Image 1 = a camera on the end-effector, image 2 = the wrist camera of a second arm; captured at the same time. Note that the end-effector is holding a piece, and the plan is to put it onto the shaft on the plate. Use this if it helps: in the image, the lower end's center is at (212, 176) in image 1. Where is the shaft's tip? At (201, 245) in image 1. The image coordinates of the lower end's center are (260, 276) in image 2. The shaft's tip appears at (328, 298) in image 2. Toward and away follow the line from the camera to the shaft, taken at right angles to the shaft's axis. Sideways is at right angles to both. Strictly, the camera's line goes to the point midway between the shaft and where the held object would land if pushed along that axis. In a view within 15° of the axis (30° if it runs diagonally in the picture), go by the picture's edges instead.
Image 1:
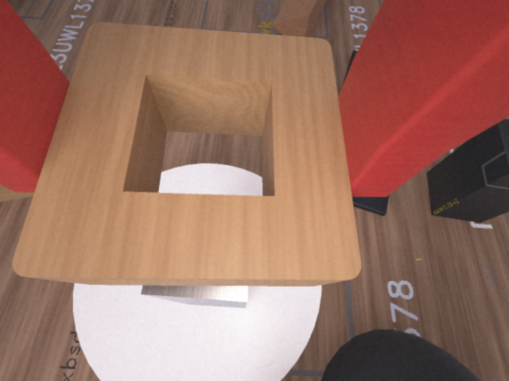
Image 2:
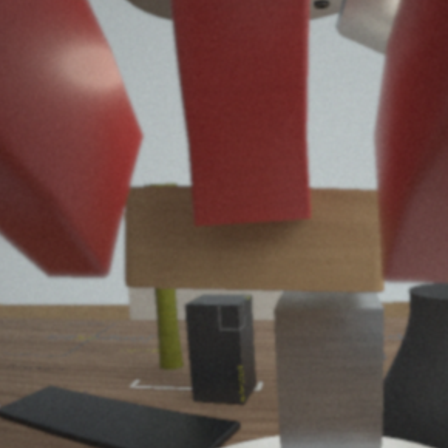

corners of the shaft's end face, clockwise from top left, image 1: (162, 196), (253, 203), (246, 301), (140, 294)
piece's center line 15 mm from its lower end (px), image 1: (208, 147)
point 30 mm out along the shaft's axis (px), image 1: (175, 202)
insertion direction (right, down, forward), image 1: [-0.03, 0.42, 0.91]
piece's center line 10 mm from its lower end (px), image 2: (261, 238)
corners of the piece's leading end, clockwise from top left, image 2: (121, 287), (180, 265), (355, 268), (386, 293)
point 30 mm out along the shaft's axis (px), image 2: (326, 181)
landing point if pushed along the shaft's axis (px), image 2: (261, 298)
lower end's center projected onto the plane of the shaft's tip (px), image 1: (214, 185)
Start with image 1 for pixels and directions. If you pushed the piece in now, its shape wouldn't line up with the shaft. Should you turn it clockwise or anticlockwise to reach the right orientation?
Turn it clockwise.
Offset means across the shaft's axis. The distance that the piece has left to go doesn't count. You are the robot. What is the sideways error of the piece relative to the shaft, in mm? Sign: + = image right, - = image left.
+9 mm
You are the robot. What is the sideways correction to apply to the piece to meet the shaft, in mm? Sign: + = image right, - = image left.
-9 mm
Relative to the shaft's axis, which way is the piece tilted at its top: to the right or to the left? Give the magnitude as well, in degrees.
1° right
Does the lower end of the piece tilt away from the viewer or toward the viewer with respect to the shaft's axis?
away
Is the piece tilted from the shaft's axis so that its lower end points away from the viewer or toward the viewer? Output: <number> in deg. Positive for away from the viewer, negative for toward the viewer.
3
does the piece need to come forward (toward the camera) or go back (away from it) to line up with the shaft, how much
forward, 15 mm
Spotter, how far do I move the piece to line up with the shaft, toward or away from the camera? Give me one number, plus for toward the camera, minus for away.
+15 mm
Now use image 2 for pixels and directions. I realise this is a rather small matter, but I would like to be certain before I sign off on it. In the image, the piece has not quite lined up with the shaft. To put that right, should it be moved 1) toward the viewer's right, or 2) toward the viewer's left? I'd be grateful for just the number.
1
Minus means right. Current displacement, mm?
18 mm
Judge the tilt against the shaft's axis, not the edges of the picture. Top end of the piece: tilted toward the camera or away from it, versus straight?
Away
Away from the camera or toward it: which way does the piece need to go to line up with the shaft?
toward
